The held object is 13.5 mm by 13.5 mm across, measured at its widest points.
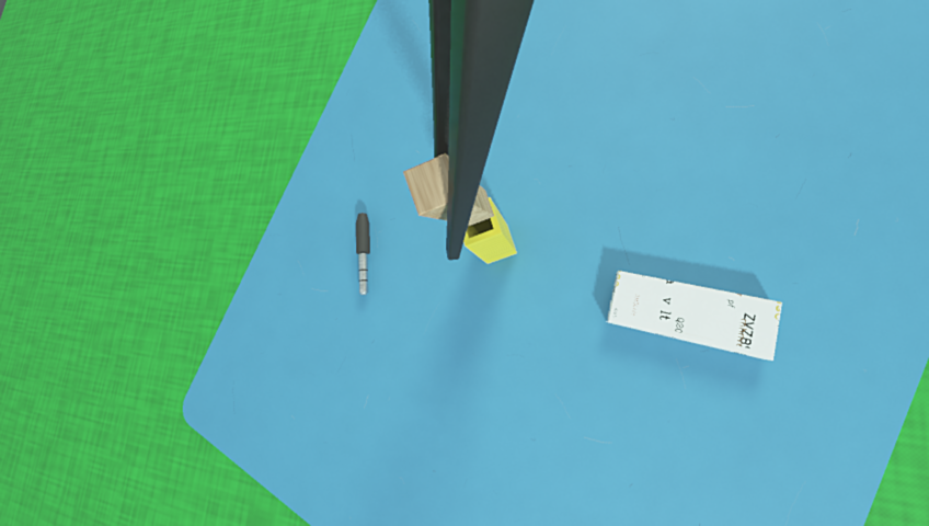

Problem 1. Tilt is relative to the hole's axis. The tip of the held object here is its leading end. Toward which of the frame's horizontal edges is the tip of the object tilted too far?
Toward the top edge
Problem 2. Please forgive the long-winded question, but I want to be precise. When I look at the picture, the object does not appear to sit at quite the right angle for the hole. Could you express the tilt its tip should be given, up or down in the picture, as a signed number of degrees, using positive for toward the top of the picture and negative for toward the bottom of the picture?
-14°
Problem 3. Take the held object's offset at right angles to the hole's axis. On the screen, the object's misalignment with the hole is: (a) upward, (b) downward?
(a) upward
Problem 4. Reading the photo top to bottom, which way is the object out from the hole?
Toward the top
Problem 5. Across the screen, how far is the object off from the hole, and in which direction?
2.5 mm to the right
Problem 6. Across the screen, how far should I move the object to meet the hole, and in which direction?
2.5 mm to the left
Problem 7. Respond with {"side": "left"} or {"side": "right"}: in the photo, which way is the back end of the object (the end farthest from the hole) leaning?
{"side": "right"}
